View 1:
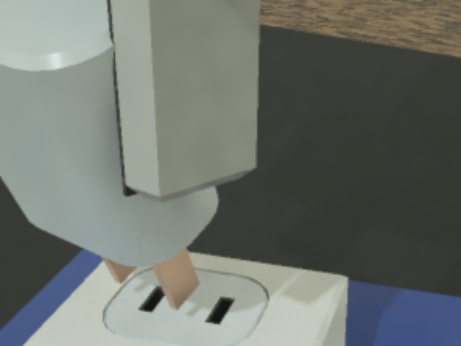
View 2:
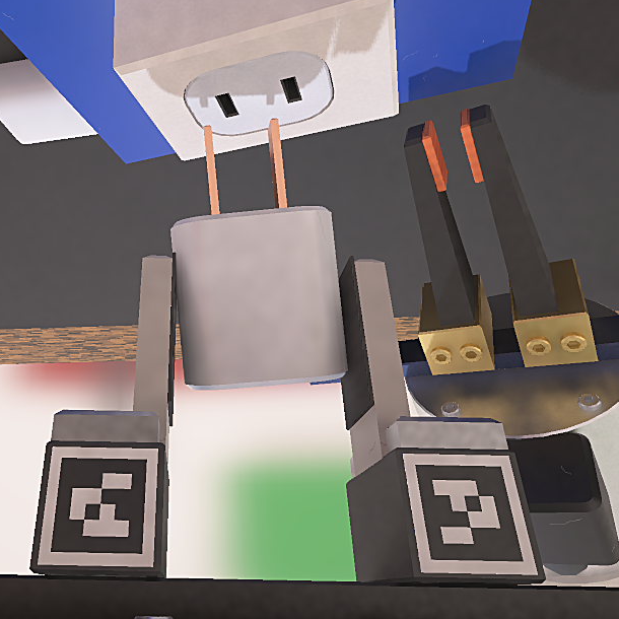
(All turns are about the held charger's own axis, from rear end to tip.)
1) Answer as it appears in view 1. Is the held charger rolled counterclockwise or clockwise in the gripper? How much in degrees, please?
counterclockwise, 3°
